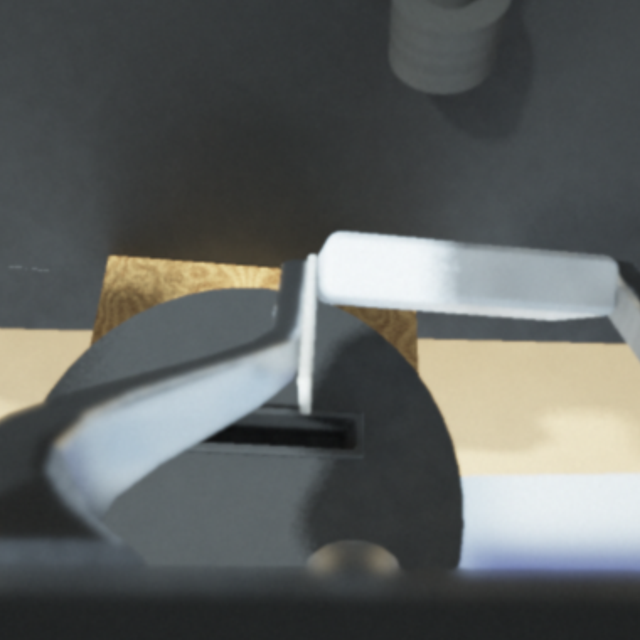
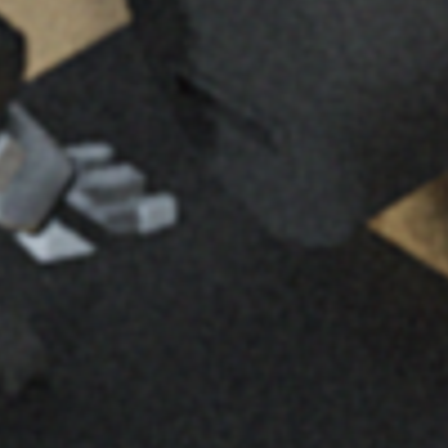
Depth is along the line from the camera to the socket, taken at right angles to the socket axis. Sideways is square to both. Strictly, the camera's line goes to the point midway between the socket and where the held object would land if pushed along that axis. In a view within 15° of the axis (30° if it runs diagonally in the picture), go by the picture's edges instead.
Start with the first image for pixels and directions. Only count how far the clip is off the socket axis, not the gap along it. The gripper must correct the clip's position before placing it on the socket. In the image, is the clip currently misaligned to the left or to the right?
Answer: To the right
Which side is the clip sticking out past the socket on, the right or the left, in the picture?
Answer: right
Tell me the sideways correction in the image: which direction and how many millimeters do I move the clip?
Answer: Left, 17.6 mm
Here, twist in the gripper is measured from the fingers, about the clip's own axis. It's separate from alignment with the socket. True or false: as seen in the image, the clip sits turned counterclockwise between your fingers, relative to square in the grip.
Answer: False
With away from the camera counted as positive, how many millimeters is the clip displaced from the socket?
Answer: 32.0 mm
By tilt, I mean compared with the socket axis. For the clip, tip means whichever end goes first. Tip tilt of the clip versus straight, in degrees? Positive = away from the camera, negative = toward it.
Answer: +20°
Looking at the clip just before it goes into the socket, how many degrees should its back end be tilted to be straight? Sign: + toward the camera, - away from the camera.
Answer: -20°
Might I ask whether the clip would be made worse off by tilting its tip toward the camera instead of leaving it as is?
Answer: No
